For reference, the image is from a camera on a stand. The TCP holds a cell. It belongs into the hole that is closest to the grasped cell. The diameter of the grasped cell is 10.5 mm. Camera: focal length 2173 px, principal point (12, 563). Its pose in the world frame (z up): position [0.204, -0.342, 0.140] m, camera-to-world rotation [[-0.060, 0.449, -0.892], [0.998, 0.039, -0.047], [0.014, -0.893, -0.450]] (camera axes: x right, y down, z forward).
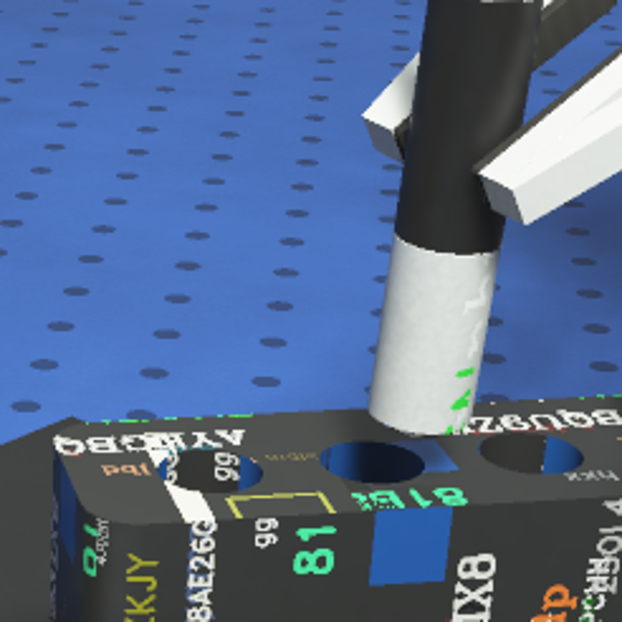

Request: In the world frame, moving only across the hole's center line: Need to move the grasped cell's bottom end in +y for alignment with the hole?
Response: No

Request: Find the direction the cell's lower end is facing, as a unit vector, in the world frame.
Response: [-0.04, -0.04, -1.00]
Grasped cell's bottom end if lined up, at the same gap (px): (377, 402)
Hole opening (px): (372, 462)
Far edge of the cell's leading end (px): (420, 395)

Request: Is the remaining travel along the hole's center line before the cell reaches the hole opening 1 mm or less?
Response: No
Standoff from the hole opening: 6.8 mm
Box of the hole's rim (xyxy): [319, 441, 424, 483]

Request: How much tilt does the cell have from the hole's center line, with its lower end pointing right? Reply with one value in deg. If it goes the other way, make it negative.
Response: -2.8

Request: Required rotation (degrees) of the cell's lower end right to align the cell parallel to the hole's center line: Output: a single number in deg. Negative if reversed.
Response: +2.8
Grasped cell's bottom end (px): (418, 415)
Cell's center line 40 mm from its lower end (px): (481, 26)
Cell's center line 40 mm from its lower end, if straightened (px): (460, 21)
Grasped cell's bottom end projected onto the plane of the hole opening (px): (412, 476)

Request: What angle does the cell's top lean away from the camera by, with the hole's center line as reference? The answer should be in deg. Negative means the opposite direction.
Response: -1.9
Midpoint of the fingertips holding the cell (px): (440, 168)
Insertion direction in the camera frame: [-0.01, 0.89, 0.45]

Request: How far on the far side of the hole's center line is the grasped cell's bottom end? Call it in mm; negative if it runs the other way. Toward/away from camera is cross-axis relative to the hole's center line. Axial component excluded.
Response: -2.6

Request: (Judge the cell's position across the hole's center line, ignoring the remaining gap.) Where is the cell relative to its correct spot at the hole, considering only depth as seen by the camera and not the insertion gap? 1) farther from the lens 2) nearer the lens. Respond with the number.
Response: 2

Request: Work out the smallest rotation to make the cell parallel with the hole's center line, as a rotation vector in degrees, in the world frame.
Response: [3, -2, 0]

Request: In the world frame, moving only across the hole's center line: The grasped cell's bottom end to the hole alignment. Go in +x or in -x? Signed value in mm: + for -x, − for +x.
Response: +3.2

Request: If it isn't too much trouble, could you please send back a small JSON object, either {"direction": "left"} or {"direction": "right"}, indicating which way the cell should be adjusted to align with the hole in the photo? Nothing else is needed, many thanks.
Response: {"direction": "left"}

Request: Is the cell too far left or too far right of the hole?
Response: right
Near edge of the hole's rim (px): (369, 483)
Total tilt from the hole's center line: 3.4°
